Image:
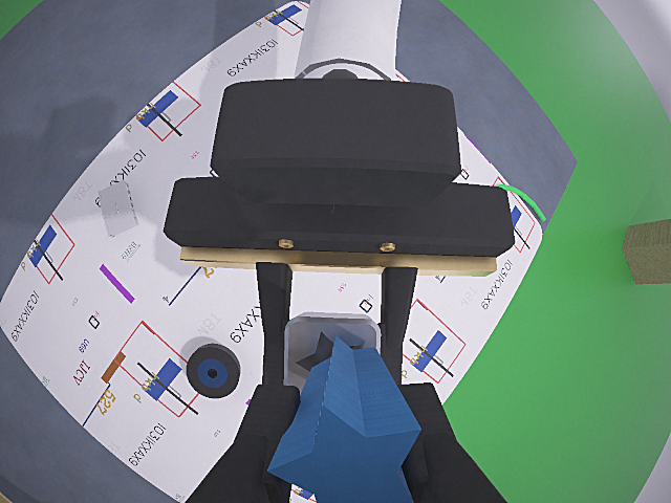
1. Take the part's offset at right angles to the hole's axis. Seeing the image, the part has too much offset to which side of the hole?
The right
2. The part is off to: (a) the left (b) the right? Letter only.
b
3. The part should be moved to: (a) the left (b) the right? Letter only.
a
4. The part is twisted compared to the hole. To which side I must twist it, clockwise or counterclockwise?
Clockwise
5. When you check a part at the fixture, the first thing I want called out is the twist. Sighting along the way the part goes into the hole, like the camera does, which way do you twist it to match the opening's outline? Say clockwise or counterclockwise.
clockwise
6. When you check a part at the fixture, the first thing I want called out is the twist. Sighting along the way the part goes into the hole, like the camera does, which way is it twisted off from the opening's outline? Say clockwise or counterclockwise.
counterclockwise
